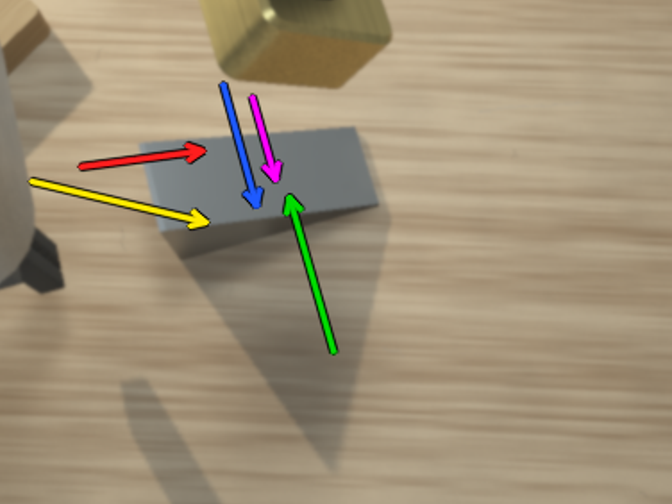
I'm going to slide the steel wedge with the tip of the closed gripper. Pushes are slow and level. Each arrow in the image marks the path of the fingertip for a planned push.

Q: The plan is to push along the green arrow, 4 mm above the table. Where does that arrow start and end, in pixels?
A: From (333, 351) to (289, 197)

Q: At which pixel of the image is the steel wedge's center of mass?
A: (237, 190)

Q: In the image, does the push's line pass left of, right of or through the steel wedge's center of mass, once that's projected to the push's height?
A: Right of it

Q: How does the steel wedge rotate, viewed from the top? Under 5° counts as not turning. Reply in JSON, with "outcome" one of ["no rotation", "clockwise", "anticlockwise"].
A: {"outcome": "anticlockwise"}
